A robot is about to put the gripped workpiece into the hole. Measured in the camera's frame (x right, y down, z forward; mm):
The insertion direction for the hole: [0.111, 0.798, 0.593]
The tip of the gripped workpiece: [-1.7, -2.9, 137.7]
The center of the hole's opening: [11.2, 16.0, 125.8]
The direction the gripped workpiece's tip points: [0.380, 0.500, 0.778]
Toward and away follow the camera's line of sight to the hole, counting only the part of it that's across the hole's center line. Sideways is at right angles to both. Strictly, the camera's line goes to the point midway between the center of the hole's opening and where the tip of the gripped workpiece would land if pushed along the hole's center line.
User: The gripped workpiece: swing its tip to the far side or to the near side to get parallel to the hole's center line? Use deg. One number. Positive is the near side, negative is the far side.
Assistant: 19
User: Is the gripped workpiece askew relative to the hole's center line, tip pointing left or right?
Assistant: Right
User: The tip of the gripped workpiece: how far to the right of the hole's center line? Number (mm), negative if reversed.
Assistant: -11
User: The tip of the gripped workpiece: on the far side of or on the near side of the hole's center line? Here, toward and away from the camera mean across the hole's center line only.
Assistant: Far side
